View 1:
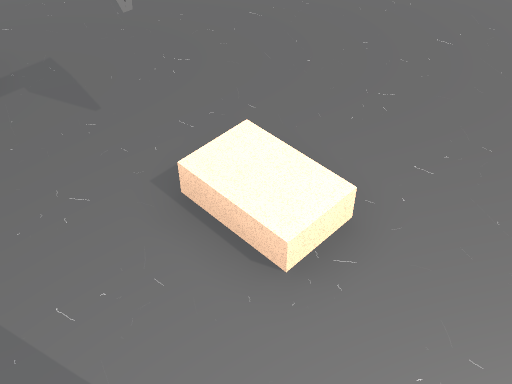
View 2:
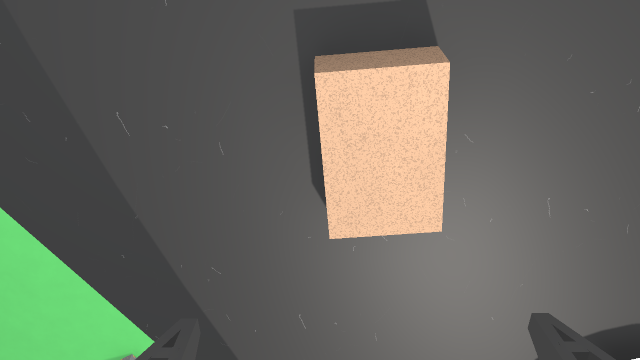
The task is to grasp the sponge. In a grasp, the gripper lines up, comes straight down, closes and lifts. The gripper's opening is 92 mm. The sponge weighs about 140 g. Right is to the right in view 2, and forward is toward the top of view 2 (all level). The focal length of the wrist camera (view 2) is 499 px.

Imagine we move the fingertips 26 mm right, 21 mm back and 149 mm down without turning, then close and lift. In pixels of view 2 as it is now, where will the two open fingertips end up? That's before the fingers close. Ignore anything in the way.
(305, 149) and (471, 146)

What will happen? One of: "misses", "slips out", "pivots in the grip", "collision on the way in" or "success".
success

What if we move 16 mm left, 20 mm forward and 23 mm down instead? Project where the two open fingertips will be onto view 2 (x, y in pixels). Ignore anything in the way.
(155, 218) and (462, 213)

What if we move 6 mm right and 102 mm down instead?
(259, 156) and (461, 152)
